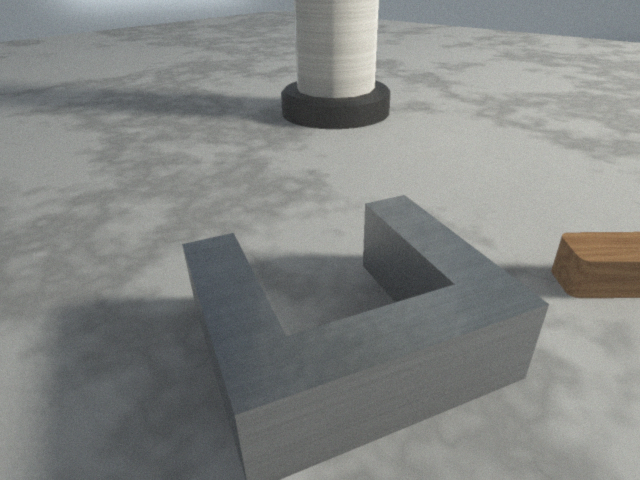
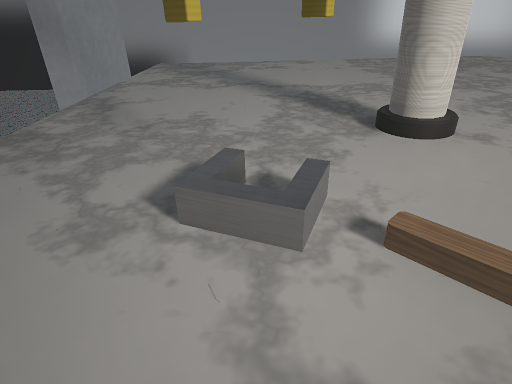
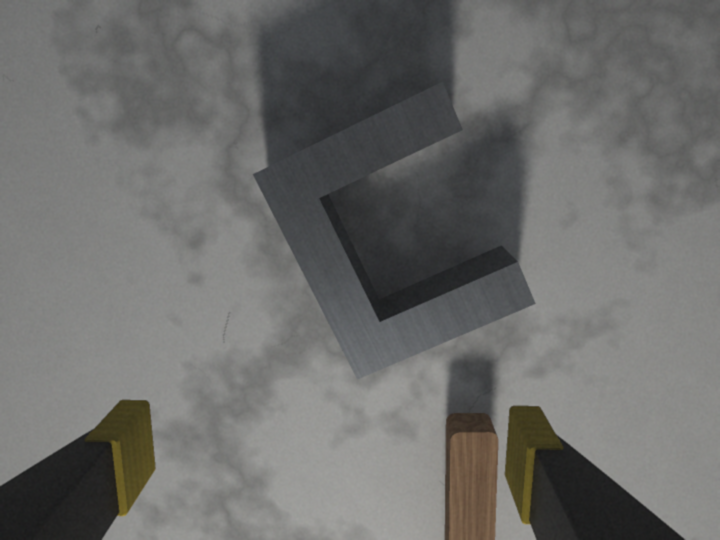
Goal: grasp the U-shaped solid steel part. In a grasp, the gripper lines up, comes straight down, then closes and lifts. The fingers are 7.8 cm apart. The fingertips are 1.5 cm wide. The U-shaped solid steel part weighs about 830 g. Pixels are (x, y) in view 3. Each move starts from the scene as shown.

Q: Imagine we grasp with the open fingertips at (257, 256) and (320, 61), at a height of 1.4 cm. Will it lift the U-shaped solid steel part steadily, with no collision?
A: No.

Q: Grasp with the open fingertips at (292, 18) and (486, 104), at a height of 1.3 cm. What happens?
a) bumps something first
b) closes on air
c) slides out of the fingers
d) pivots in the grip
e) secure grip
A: c

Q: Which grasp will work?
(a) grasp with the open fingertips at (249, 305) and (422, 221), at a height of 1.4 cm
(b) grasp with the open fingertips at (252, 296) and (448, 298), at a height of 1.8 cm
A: (a)

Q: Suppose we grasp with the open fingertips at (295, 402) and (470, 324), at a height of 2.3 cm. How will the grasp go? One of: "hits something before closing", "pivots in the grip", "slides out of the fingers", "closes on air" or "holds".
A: hits something before closing

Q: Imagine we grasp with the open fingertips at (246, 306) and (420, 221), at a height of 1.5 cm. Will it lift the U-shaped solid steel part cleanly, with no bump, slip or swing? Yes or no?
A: Yes

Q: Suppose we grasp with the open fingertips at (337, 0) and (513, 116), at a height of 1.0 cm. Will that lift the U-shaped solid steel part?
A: No.

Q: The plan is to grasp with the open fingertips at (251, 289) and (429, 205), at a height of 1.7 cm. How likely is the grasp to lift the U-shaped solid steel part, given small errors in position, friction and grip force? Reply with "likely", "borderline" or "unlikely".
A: likely
